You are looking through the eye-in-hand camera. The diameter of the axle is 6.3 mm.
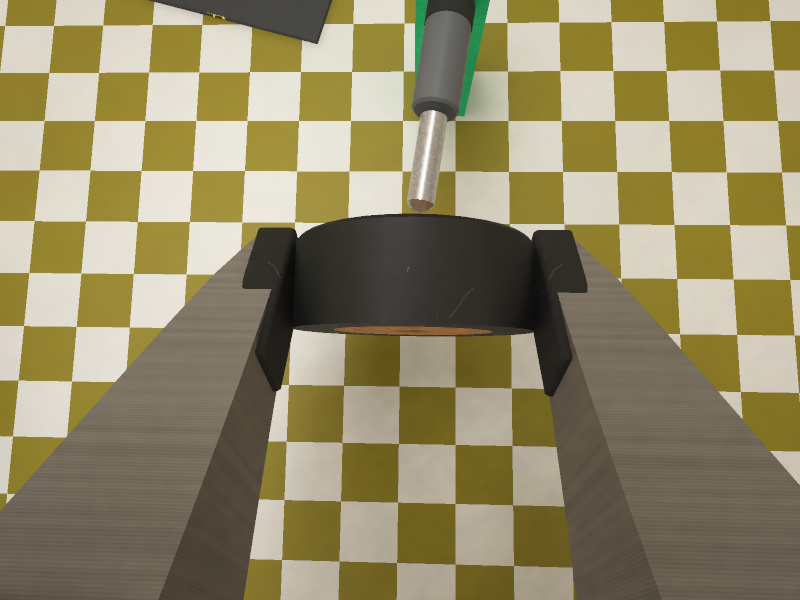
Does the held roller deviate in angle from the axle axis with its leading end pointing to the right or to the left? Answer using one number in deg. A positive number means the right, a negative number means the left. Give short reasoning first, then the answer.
Leading end at (413, 247)
10 mm back along its center line: (413, 291)
If it were straight, that would be at (406, 291)
The difference has a component of 6.3 px to the right
At about 4.54 px/mm, that's 6.3 / 4.54 = 1.4 mm
Its back end leans asin(1.4 / 10) = 8° that way, so its leading end points to the left
Final answer: -8

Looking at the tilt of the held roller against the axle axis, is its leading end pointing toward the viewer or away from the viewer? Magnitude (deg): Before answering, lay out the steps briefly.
If it were straight, the held roller would be seen about 77° from end-on
It's seen about 77° from end-on
Its back end leans 77 - 77 = 0°
Final answer: 0 degrees

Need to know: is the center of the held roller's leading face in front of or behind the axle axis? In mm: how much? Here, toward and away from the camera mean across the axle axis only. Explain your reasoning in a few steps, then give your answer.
Leading end at (413, 247), axle at (419, 209)
Gap along the axis ≈ 8.8 mm
Pushed straight on, it lands at (419, 209)
Its miss has a component of 0.3 px toward the viewer
Scale that way ≈ 1.33 px/mm
Offset = 0.3 / 1.33 = 0.2 mm
Final answer: 0.2 mm in front

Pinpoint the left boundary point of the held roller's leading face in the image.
(298, 245)

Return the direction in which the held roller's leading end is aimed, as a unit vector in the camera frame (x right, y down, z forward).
[0.02, -0.99, 0.12]

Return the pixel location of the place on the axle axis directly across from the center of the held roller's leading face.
(413, 247)
